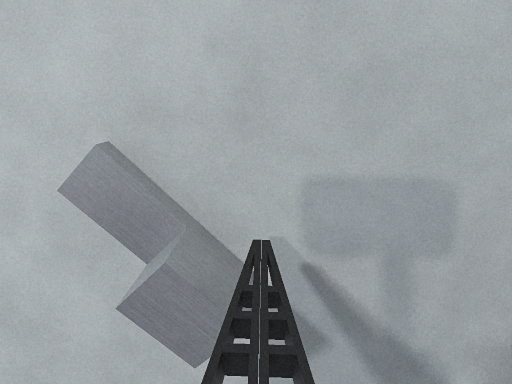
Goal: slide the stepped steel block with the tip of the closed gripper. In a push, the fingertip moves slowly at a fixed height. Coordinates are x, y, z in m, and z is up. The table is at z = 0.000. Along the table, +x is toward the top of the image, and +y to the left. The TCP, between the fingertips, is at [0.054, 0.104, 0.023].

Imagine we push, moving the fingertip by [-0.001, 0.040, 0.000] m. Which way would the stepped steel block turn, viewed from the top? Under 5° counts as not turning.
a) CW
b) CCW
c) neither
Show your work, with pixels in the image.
The push goes from [261, 243] to [177, 243].
In the image, it goes mostly left.
The center of mass is at [177, 265]. Projected to the push's height, it's at [174, 271].
The push's line passes above the center of mass.
Pushing left, above the center of mass, turns it counterclockwise.
Answer: b
